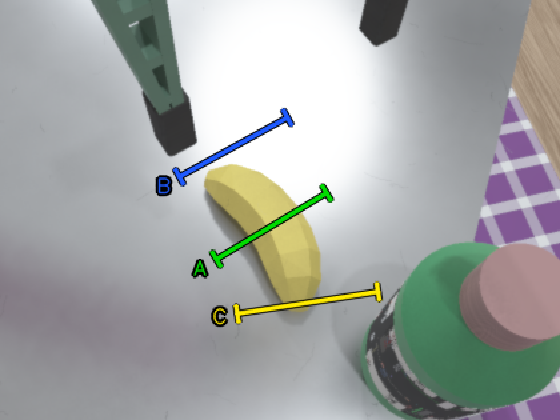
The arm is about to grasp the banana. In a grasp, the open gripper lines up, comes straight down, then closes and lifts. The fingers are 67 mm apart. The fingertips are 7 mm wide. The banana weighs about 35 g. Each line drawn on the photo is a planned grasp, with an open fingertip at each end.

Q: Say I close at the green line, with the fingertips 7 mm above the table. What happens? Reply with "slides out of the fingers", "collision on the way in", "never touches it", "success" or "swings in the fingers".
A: success
